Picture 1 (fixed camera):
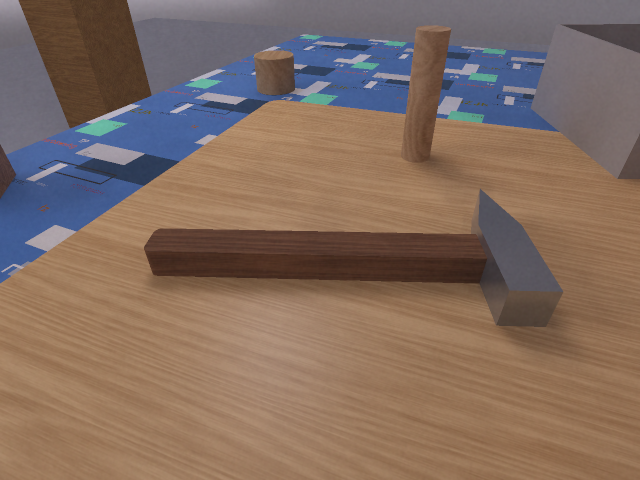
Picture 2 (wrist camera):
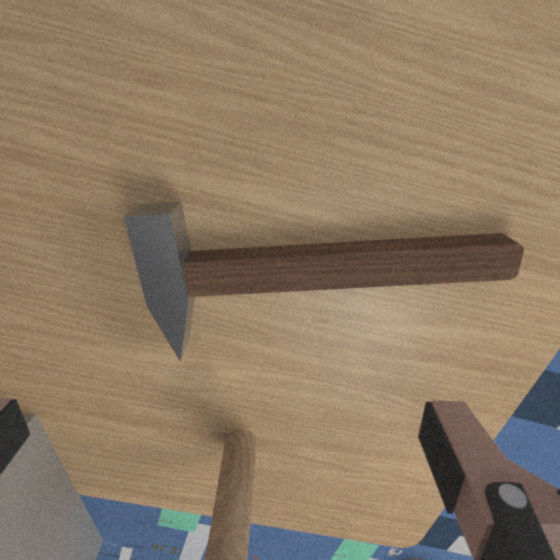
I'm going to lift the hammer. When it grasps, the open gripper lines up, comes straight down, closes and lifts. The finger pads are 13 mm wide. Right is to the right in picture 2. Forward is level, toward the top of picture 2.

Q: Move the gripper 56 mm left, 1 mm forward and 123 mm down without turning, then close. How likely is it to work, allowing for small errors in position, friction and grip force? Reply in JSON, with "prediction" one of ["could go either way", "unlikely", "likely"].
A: {"prediction": "could go either way"}

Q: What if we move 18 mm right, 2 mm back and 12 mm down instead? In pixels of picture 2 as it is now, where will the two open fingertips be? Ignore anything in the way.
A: [112, 392] and [469, 394]
